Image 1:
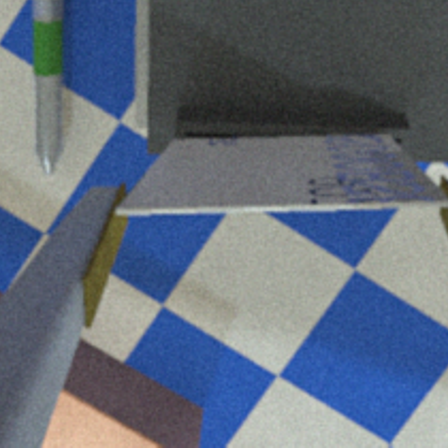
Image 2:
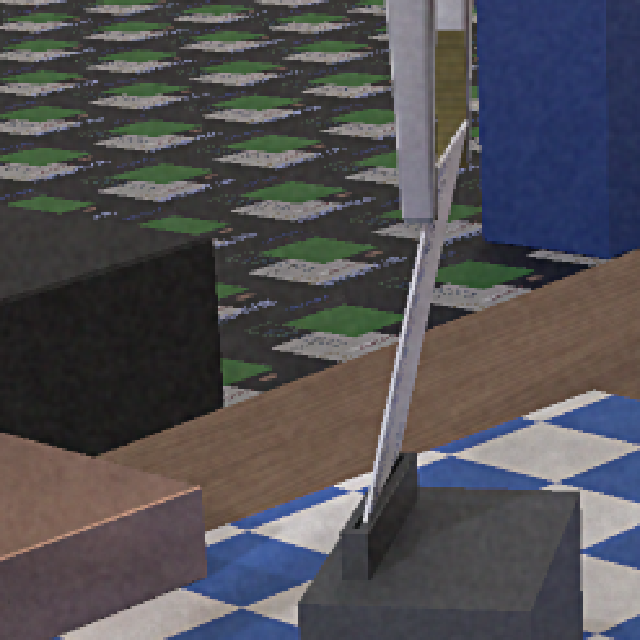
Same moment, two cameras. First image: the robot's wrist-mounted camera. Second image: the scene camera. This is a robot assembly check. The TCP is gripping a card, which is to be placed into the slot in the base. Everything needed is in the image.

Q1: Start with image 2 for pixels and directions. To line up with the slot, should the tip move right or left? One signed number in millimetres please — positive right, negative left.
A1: -0.6
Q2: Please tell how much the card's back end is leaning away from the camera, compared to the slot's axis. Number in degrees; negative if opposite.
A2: -2.5
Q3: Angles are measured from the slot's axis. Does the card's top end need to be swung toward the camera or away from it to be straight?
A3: The top end needs to be swung away from the camera.
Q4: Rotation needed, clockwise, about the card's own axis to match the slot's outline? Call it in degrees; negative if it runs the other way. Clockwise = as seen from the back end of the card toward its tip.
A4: 3.1
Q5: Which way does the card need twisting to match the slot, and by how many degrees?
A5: Clockwise, 3.1°
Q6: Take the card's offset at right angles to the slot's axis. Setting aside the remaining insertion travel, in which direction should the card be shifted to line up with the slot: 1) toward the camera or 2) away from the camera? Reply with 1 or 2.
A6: 1
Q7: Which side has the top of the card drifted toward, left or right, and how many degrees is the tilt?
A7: Right, 13.2°
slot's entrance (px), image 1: (292, 138)
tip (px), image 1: (281, 138)
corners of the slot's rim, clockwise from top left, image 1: (188, 132), (397, 138), (396, 144), (188, 137)
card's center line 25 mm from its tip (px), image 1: (281, 153)
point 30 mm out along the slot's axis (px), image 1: (295, 187)
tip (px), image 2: (382, 485)
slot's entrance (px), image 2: (380, 490)
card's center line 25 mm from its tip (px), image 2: (401, 389)
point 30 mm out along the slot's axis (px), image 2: (374, 370)
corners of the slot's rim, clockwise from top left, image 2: (398, 456), (404, 456), (359, 526), (353, 526)
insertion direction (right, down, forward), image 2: [0.02, 0.93, 0.36]
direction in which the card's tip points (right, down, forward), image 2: [-0.21, 0.90, 0.38]
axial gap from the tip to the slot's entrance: 0.3 mm
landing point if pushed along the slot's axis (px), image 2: (382, 486)
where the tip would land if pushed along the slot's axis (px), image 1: (281, 138)
